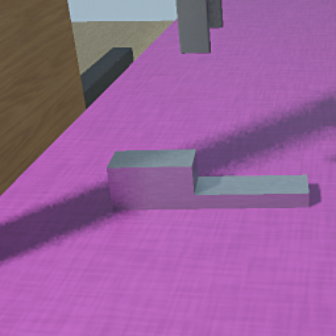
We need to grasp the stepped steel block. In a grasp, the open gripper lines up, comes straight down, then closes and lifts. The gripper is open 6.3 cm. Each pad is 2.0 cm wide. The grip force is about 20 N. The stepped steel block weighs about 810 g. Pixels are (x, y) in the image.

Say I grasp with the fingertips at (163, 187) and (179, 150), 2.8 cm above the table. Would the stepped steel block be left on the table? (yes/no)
no
